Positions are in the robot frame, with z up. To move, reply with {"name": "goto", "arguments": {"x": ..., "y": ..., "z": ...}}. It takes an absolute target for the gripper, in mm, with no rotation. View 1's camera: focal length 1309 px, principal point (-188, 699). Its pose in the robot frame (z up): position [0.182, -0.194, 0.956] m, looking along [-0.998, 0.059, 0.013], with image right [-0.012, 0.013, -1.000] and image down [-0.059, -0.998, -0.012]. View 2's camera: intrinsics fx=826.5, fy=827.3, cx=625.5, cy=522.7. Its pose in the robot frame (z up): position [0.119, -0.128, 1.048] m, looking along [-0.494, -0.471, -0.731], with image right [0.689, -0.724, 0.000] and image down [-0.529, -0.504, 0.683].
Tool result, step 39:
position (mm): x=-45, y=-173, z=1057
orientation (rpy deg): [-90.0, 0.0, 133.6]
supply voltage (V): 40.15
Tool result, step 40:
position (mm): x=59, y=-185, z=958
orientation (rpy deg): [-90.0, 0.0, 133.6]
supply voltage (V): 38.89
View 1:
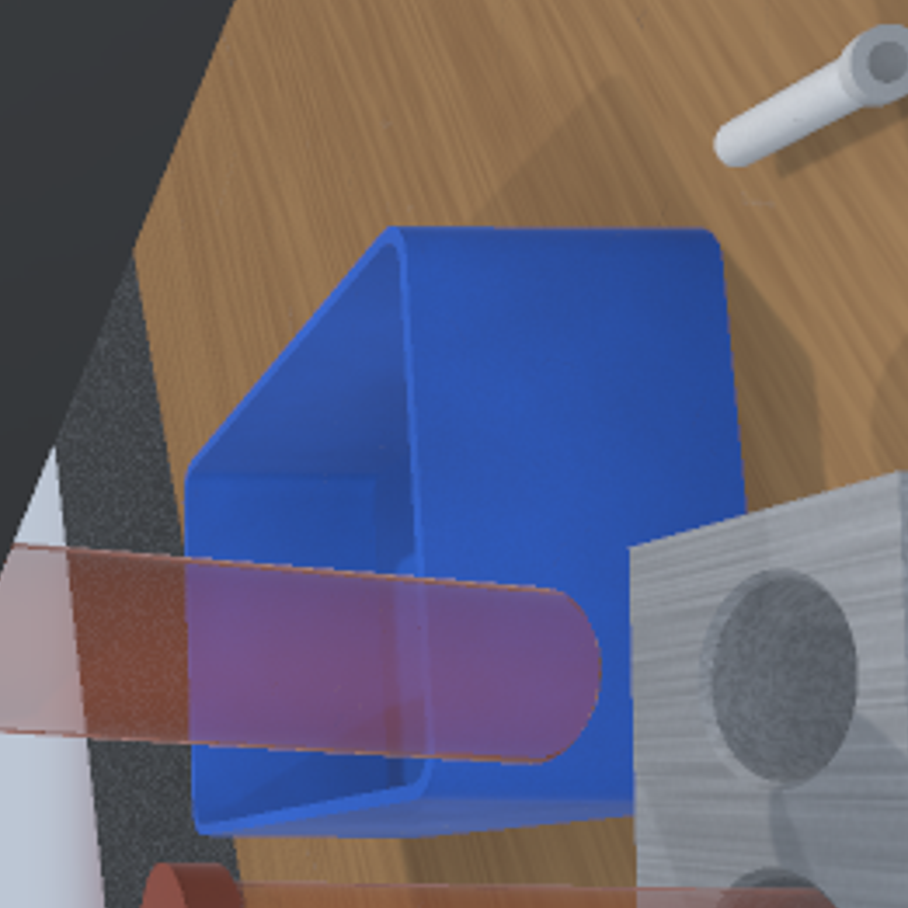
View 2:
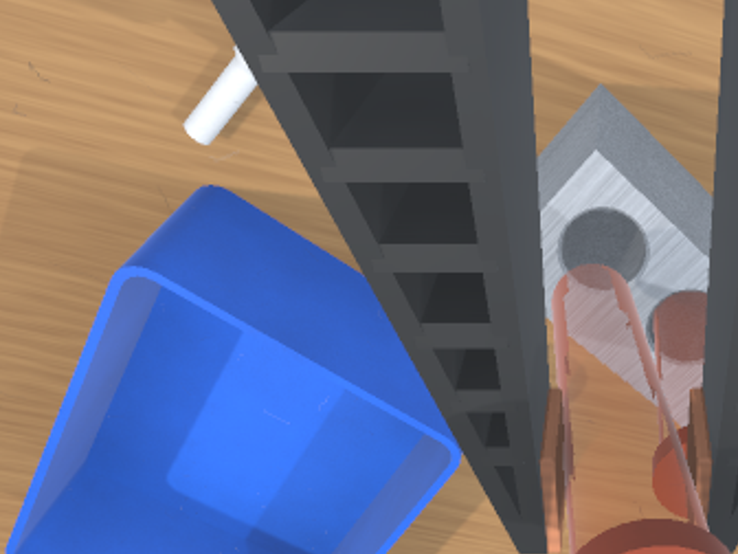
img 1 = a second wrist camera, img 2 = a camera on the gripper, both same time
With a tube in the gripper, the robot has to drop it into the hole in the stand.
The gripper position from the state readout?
x=59, y=-185, z=958
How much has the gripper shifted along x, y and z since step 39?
x=104, y=-12, z=-99
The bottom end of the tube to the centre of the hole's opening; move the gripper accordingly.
{"name": "goto", "arguments": {"x": 62, "y": -185, "z": 937}}
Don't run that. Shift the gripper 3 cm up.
{"name": "goto", "arguments": {"x": 59, "y": -185, "z": 988}}
